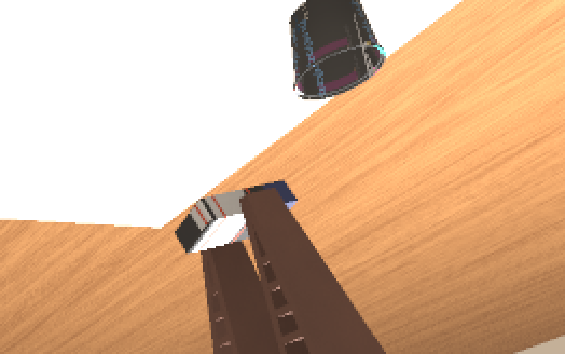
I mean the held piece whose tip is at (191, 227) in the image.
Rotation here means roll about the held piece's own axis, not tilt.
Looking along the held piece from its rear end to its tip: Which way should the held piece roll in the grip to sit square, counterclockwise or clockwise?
counterclockwise

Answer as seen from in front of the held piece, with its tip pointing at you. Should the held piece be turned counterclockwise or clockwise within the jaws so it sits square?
clockwise

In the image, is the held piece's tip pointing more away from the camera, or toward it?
toward
